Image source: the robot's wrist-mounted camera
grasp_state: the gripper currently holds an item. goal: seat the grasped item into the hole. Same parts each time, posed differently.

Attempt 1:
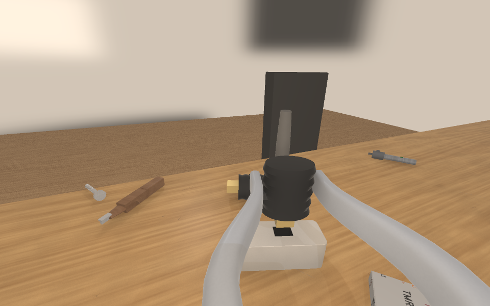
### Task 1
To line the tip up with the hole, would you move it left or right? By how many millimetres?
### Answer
0.0 mm

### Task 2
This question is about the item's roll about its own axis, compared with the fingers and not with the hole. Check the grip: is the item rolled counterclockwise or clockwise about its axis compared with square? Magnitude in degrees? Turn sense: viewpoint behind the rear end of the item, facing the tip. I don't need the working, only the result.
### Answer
0 degrees

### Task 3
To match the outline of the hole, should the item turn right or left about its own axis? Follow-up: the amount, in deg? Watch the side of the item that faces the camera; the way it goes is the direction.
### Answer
0 degrees

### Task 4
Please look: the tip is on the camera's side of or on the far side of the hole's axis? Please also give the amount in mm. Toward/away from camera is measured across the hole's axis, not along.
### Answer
0.0 mm

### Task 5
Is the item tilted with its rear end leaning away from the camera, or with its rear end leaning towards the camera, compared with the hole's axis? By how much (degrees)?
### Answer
0 degrees

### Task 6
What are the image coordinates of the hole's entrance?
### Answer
x=282, y=231

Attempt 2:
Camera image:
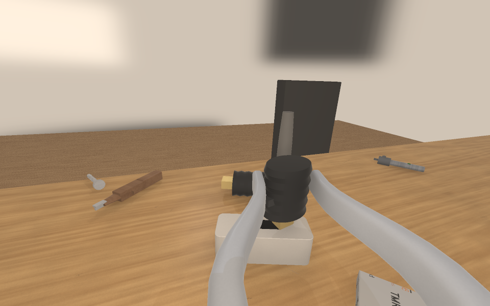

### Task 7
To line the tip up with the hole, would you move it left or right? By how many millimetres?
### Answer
10.4 mm left

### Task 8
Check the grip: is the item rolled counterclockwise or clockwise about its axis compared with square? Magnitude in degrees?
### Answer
27 degrees counterclockwise

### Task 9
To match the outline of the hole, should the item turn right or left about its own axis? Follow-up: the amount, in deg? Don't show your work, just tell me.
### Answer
31 degrees left

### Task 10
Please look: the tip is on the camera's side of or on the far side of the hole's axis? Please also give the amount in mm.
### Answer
3.2 mm to the far side

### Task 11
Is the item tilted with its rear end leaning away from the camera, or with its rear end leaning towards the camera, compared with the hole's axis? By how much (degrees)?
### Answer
2 degrees towards

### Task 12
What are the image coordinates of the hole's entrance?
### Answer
x=268, y=224

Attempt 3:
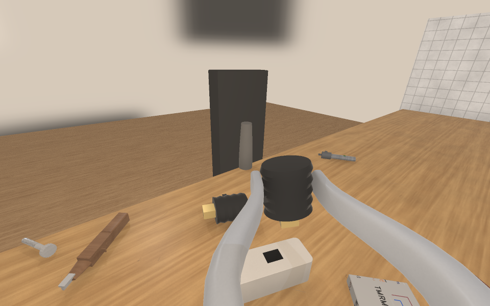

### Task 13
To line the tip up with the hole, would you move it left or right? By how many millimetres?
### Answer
9.1 mm left

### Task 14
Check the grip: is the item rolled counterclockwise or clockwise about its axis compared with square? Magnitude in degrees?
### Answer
1 degree counterclockwise

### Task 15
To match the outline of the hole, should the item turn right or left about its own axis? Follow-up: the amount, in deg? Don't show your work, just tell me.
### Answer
14 degrees right

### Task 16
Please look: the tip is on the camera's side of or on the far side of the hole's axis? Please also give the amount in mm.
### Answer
3.1 mm to the far side

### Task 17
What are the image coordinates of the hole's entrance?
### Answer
x=272, y=255

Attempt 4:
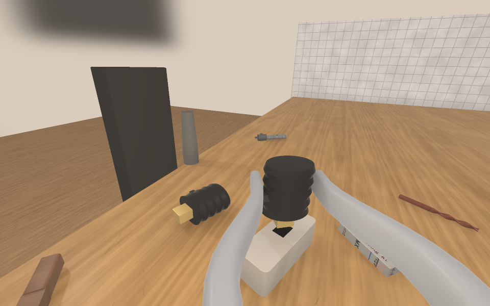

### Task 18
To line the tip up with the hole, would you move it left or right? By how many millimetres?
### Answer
0.3 mm right

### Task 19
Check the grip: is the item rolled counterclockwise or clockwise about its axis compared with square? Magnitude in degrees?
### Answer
8 degrees counterclockwise

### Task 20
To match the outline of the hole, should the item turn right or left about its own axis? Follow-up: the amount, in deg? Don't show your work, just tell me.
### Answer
35 degrees right

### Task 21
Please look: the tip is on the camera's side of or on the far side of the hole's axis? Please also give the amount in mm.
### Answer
1.8 mm to the camera's side

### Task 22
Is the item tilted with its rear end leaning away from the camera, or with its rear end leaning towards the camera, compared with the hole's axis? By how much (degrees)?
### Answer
0 degrees

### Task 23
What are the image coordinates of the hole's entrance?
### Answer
x=282, y=229

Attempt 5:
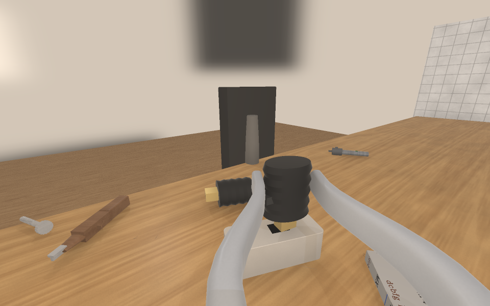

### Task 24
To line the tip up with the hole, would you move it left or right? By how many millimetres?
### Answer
4.9 mm left

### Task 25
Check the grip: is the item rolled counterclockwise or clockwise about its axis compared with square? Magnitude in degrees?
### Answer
22 degrees counterclockwise

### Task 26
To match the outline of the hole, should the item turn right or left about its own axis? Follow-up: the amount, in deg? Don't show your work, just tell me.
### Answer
9 degrees left

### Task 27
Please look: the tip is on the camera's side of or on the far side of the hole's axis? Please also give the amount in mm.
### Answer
2.1 mm to the far side

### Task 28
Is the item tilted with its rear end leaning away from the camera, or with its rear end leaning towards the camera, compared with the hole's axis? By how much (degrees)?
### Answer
1 degree away

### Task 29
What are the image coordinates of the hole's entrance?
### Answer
x=278, y=227

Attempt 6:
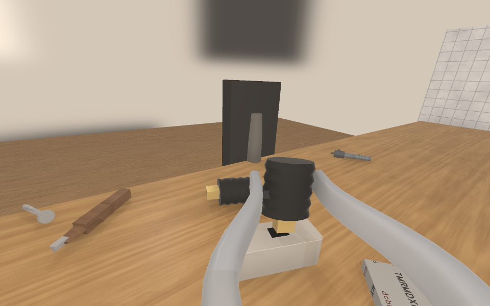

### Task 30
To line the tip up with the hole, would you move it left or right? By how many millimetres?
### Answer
3.3 mm left

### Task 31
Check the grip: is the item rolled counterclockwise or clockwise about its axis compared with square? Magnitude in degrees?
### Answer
9 degrees counterclockwise

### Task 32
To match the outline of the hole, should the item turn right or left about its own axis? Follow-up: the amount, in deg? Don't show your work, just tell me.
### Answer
3 degrees right

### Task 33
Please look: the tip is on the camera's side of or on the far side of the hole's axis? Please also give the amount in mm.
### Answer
3.6 mm to the camera's side

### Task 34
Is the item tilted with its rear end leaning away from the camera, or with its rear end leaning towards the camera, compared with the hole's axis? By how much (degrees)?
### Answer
11 degrees away

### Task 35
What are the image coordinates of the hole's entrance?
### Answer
x=278, y=231

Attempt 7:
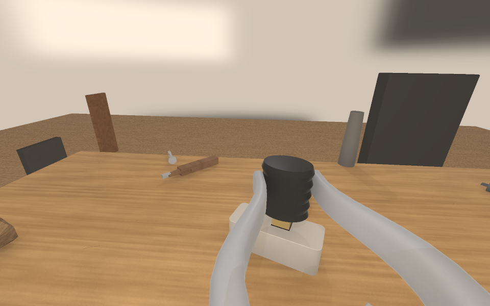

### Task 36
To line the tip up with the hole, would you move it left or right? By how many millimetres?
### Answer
0.0 mm

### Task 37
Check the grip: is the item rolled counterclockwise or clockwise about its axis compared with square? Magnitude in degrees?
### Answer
28 degrees clockwise

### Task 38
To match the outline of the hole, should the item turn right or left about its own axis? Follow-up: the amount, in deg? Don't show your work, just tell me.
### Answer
0 degrees

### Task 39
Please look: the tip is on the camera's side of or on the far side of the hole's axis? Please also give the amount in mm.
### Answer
0.1 mm to the far side

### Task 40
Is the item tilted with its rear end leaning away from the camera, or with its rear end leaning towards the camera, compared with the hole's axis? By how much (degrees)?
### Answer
0 degrees

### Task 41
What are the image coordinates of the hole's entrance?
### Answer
x=281, y=223

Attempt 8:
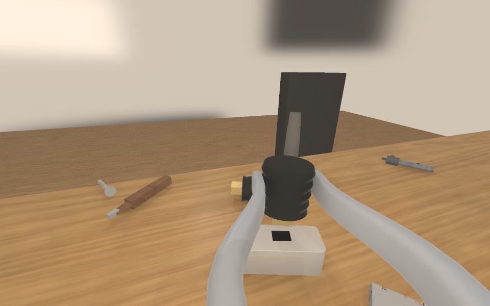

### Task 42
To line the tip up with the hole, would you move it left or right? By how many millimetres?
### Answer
1.4 mm right

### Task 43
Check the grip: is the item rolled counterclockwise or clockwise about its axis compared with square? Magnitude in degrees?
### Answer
15 degrees clockwise

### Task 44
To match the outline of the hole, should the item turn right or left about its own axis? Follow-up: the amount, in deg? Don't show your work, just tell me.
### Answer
11 degrees right

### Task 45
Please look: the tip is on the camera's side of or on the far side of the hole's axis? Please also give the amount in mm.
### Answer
5.8 mm to the far side

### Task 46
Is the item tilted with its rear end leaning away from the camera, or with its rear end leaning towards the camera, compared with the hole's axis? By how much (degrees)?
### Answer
4 degrees towards

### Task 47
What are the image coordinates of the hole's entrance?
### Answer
x=281, y=235
